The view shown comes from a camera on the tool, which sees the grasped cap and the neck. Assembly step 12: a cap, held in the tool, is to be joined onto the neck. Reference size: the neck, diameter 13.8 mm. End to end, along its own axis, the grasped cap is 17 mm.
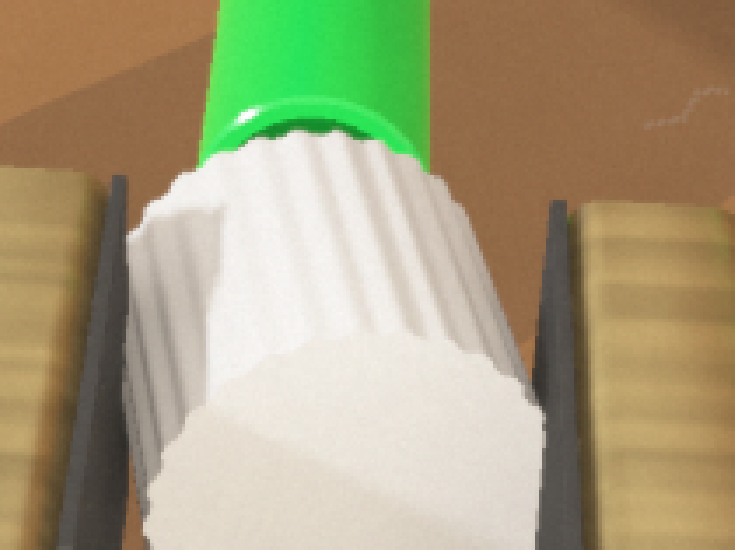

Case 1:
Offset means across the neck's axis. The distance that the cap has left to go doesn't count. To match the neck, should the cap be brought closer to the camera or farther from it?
Farther
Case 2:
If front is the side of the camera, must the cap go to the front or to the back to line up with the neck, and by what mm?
To the back, 1 mm.
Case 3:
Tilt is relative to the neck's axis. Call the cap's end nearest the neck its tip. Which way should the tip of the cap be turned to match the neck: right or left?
Right
